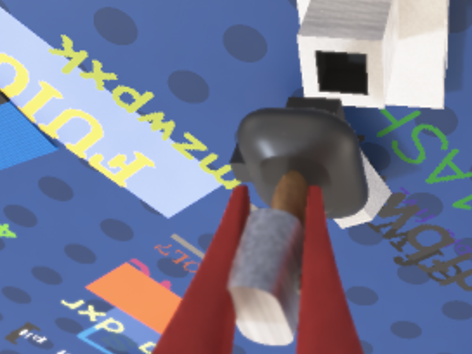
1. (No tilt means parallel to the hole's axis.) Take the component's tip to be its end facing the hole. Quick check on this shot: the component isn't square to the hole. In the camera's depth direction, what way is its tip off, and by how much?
Toward the camera, 5°
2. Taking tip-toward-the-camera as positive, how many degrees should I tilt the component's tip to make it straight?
-5 degrees
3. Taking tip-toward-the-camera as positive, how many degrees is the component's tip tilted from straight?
5 degrees
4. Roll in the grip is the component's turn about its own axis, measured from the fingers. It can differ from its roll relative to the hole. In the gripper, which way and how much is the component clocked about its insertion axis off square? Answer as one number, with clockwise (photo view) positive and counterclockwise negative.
-9°
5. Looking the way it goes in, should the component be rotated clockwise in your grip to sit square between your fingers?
Yes
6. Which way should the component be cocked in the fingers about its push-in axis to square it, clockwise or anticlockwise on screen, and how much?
clockwise, 9°
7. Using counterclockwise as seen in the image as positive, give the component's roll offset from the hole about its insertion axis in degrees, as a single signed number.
5
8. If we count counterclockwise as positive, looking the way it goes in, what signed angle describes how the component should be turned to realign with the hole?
-5°
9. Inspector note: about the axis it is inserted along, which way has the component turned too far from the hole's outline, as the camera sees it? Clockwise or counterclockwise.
counterclockwise
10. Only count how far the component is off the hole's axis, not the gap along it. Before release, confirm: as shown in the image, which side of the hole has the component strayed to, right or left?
Left
